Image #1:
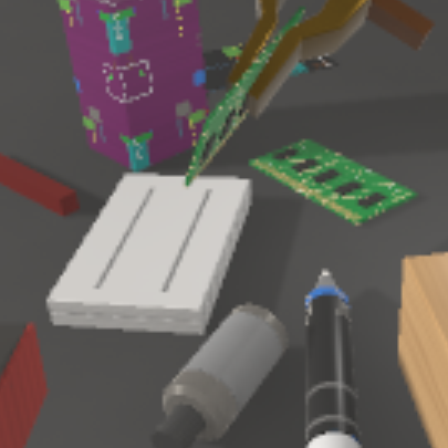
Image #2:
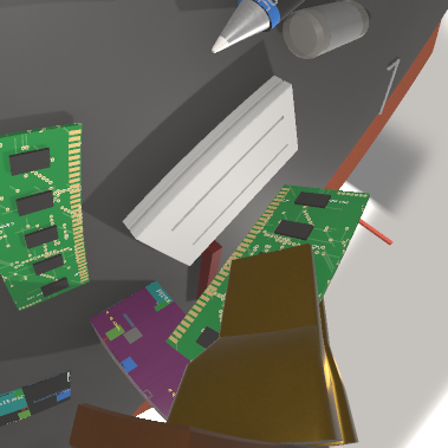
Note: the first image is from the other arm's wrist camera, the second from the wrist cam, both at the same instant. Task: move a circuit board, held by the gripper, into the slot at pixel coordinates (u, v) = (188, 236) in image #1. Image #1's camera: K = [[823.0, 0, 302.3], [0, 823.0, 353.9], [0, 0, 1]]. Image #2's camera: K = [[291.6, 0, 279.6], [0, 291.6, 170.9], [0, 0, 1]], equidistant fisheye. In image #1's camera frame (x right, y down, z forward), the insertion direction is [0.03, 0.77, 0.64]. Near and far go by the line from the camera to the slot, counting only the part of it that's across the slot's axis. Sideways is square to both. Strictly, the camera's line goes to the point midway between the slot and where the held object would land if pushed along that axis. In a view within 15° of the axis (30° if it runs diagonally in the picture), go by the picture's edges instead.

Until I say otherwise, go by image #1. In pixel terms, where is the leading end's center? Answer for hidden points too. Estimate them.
[232, 128]

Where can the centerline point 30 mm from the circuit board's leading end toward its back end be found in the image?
[255, 69]

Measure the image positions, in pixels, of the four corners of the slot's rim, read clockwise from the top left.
[206, 191], [211, 191], [167, 290], [161, 290]

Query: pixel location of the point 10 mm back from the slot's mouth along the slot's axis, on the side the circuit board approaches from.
[185, 212]

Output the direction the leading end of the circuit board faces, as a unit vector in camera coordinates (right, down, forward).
[-0.33, 0.44, 0.84]

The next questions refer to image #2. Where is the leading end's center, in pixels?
[232, 255]

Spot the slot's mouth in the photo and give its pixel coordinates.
[229, 170]

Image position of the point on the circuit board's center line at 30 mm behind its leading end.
[313, 280]

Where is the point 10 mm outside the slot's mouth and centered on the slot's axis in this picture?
[246, 183]

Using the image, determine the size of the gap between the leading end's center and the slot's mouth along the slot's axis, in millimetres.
31.5 mm

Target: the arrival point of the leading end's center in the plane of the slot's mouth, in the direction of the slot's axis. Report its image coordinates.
[174, 199]

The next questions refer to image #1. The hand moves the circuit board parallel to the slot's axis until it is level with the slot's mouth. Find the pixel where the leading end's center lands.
[239, 204]

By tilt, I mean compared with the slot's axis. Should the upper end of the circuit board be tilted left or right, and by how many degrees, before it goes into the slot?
Left, 17 degrees

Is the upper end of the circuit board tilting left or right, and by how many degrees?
Right, 17 degrees

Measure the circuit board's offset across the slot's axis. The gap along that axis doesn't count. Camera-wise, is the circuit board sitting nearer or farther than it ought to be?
farther

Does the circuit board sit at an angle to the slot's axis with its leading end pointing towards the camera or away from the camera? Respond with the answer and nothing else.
Away

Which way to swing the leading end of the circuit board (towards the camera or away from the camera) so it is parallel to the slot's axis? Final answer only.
Towards

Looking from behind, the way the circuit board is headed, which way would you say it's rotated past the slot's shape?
Clockwise.

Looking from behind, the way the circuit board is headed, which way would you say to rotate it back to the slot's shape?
Counterclockwise.

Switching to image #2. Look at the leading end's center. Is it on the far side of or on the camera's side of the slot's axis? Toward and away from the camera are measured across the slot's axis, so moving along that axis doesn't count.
Camera's side

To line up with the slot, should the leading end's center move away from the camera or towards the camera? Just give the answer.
Away
